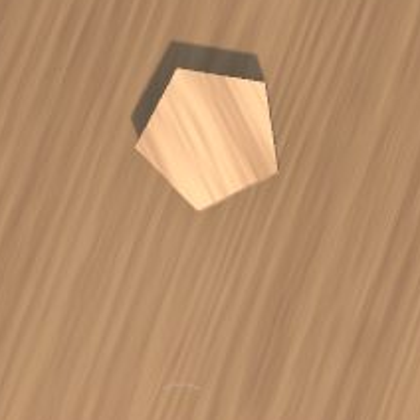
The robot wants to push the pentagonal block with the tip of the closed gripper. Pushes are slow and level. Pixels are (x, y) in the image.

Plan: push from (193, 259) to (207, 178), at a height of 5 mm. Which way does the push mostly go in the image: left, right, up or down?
up

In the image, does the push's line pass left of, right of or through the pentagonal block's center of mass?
Through it

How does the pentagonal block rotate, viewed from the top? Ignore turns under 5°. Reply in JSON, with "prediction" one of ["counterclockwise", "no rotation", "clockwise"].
{"prediction": "no rotation"}
